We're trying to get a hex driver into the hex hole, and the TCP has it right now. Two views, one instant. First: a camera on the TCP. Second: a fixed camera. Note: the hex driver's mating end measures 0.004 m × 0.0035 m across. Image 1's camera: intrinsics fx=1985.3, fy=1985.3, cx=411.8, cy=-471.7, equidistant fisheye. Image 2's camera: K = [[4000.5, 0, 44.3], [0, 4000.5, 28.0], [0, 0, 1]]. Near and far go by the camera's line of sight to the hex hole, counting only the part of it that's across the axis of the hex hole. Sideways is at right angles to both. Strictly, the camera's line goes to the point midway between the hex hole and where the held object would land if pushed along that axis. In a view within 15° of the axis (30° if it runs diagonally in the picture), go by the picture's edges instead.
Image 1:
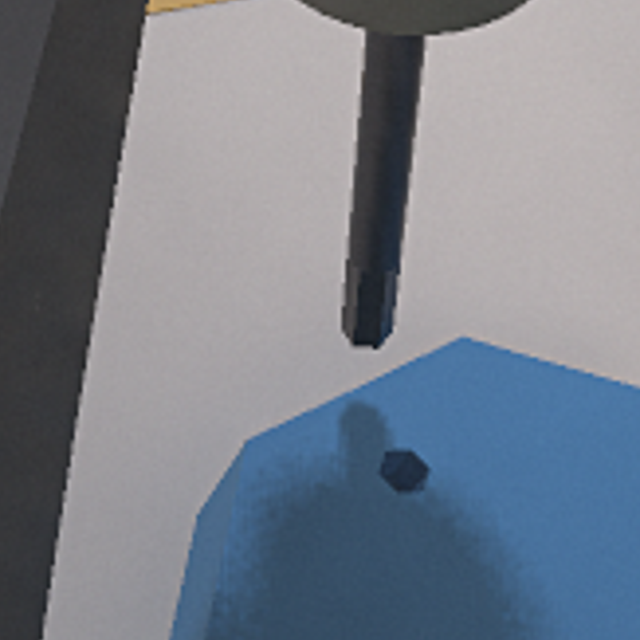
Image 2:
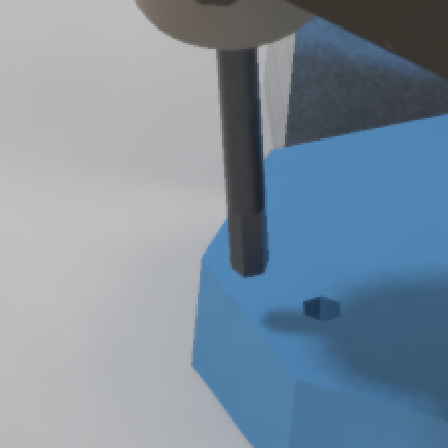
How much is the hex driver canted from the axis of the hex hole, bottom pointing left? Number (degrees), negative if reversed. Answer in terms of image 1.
-16

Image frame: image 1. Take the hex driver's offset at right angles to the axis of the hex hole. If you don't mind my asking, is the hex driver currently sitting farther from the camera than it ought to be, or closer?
farther

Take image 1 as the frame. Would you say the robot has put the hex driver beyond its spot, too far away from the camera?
Yes

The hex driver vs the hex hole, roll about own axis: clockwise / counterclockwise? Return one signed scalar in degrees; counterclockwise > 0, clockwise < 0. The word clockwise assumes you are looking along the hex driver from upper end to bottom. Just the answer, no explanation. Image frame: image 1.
-18

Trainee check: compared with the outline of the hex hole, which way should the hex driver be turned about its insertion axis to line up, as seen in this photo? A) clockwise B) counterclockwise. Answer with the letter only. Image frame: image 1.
B
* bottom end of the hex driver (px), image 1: (366, 331)
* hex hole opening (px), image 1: (404, 471)
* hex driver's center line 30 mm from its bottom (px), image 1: (392, 67)
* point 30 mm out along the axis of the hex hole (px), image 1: (559, 273)
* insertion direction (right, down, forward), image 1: [-0.35, 0.78, 0.53]
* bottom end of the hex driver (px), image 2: (249, 264)
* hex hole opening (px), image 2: (322, 308)
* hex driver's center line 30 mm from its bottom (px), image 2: (237, 66)
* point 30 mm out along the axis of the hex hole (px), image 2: (349, 65)
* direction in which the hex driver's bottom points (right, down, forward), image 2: [0.08, 0.68, 0.73]
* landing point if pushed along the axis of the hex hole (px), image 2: (243, 329)
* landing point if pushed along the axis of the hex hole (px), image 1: (332, 382)
